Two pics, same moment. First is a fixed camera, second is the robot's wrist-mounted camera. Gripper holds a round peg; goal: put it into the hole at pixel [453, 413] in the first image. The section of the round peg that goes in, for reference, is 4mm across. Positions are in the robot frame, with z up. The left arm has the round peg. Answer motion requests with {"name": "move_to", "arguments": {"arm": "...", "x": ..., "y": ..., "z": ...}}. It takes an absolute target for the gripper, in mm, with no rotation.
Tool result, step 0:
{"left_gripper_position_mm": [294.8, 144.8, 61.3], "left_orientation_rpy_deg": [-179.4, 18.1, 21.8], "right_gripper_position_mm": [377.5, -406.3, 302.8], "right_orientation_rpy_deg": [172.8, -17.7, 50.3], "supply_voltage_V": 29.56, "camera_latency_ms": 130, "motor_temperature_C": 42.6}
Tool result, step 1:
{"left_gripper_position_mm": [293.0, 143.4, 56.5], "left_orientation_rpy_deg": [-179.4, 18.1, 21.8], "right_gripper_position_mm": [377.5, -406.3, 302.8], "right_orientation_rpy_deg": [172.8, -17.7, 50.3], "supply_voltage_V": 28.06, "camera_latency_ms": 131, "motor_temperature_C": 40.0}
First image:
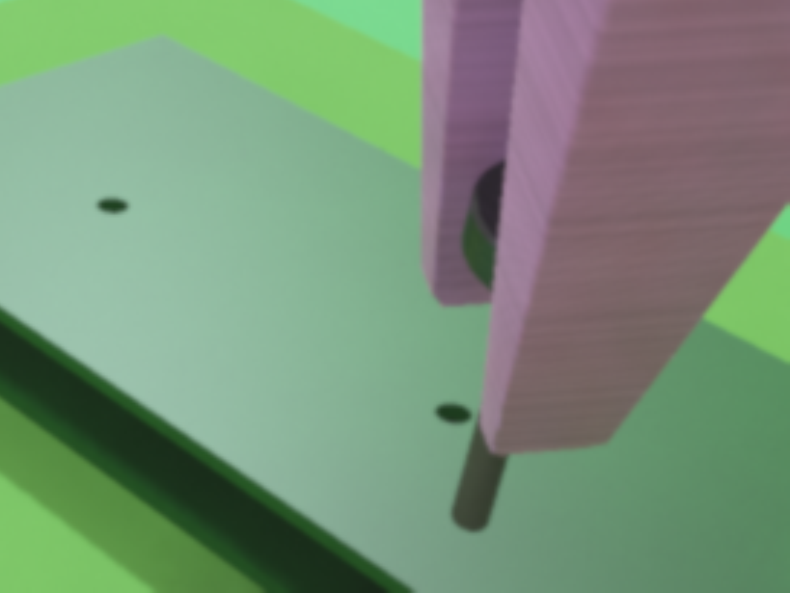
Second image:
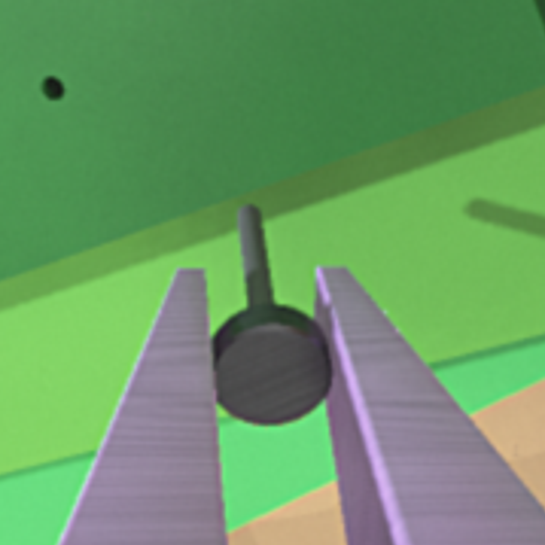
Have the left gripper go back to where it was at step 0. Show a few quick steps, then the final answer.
Now at [293.0, 143.4, 56.5]
Move by [1.8, 1.4, 4.8]
x: 293.0 + 1.8 = 294.8
y: 143.4 + 1.4 = 144.8
z: 56.5 + 4.8 = 61.3
So: {"name": "move_to", "arguments": {"arm": "left", "x": 294.8, "y": 144.8, "z": 61.3}}
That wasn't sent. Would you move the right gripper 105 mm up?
{"name": "move_to", "arguments": {"arm": "right", "x": 377.5, "y": -406.3, "z": 407.8}}
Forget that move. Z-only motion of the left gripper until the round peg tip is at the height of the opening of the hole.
{"name": "move_to", "arguments": {"arm": "left", "x": 293.0, "y": 143.4, "z": 44.0}}
